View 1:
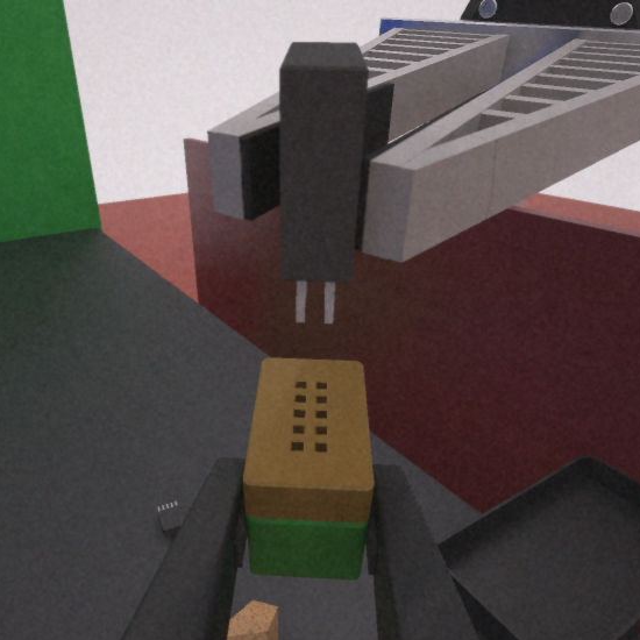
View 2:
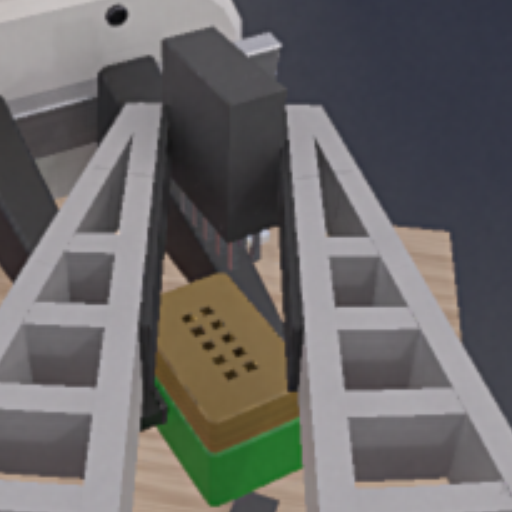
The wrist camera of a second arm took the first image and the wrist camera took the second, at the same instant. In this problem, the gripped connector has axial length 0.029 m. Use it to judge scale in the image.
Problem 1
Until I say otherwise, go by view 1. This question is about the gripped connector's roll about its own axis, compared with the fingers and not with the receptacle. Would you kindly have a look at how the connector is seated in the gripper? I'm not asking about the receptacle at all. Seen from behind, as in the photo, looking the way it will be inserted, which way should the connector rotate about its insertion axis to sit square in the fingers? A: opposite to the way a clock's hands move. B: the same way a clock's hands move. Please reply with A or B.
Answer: B
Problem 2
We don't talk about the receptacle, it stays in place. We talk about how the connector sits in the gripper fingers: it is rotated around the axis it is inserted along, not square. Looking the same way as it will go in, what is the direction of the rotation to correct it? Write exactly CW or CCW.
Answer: CW
